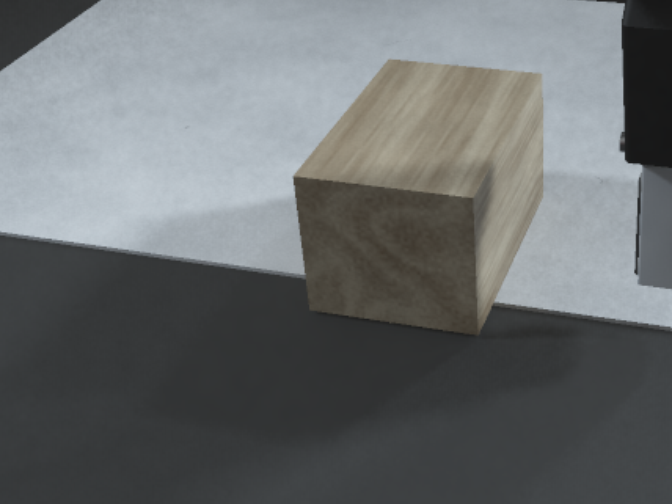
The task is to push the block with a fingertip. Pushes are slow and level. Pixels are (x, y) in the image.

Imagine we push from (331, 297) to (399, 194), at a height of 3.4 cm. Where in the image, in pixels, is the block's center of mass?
(430, 187)

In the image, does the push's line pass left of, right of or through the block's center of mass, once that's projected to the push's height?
Through it

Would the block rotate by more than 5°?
No
